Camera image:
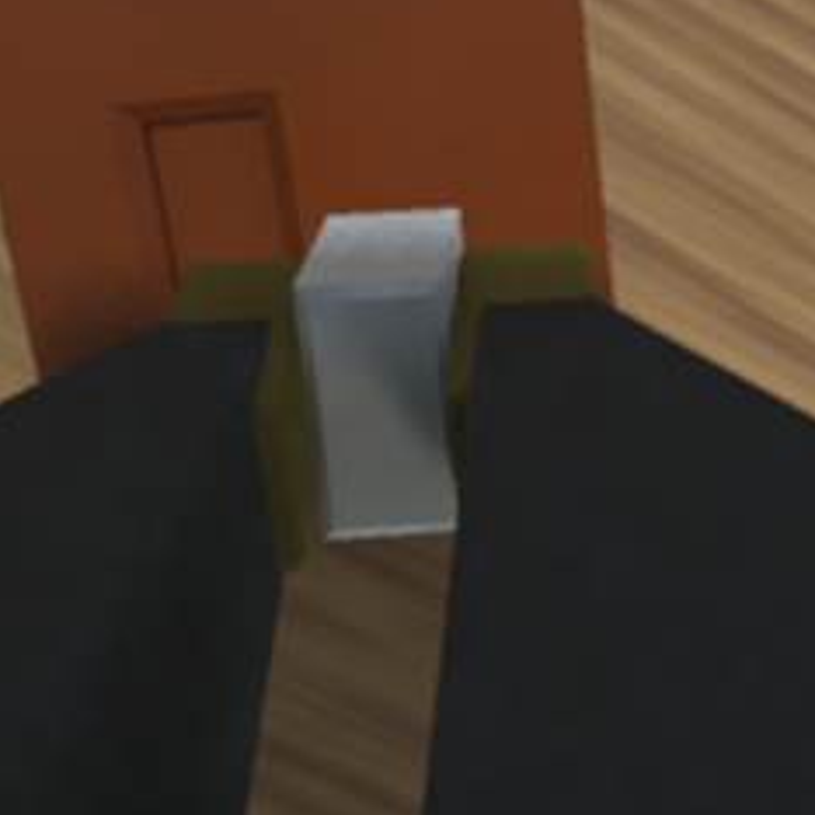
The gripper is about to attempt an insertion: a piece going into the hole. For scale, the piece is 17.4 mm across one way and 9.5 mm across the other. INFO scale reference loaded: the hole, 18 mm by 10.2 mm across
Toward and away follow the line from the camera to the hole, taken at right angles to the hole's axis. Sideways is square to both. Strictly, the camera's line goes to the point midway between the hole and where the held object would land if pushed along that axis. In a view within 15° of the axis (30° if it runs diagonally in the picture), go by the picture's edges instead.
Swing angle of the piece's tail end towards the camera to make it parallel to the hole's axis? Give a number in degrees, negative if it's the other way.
0.0
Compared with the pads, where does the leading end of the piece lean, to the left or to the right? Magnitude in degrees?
0.0°
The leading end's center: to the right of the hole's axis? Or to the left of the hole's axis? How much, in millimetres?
16.8 mm right
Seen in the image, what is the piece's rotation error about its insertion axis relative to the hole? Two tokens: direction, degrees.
clockwise 2.7
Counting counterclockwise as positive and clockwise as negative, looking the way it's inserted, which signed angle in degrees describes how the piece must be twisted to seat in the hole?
2.7°
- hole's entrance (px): [216, 224]
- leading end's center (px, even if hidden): [406, 322]
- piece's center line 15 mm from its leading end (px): [390, 384]
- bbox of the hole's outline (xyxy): [135, 114, 292, 330]
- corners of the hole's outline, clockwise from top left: [135, 126], [257, 114], [292, 317], [176, 330]
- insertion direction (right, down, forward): [-0.09, -0.34, 0.94]
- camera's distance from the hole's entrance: 15.9 cm
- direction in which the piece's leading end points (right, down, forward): [-0.09, -0.34, 0.94]
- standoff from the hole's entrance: 22.6 mm
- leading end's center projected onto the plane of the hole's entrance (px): [424, 250]
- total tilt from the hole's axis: 0.0°
